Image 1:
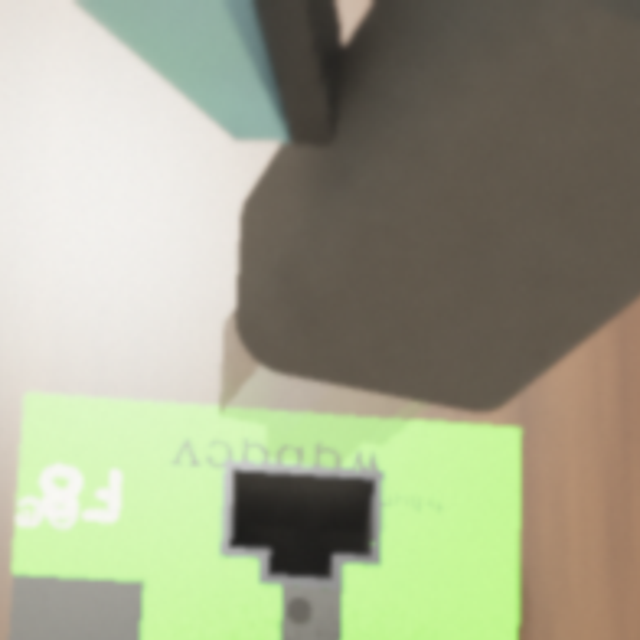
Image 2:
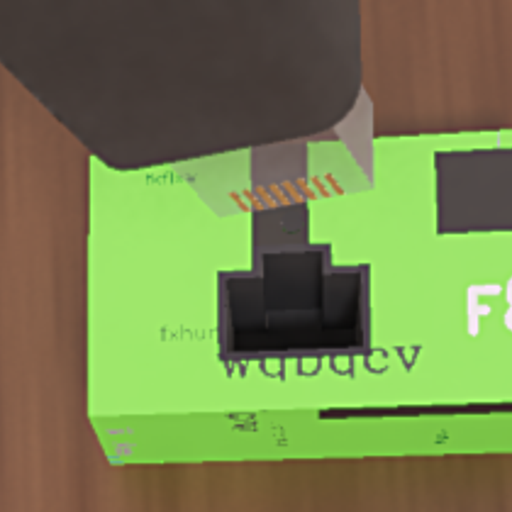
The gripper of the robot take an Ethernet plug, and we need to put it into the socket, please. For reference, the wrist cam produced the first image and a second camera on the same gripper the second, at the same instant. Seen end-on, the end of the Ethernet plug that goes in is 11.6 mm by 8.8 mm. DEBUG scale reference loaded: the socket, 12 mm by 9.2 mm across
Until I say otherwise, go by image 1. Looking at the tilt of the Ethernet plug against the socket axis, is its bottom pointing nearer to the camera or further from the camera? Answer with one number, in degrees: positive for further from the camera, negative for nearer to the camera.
0.5
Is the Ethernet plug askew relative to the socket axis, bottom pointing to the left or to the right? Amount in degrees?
17.2° left
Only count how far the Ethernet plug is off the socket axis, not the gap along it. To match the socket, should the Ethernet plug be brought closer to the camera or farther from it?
Farther
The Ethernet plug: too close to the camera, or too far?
Too close
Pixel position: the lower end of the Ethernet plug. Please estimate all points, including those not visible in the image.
(303,386)
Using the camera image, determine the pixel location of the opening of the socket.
(302,513)
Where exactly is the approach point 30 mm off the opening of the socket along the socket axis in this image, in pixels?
(309,372)
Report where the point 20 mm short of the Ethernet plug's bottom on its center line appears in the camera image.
(411,269)
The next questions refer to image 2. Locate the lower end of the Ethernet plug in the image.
(295,162)
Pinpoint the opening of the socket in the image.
(293,312)
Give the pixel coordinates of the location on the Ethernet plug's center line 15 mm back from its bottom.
(223,68)
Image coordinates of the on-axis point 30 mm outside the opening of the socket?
(290,169)
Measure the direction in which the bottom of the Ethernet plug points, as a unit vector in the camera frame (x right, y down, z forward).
[0.45, 0.18, 0.88]
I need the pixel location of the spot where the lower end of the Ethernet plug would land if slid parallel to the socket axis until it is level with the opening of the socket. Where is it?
(297,303)
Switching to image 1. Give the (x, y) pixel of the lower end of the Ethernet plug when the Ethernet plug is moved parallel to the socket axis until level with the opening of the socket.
(298,522)
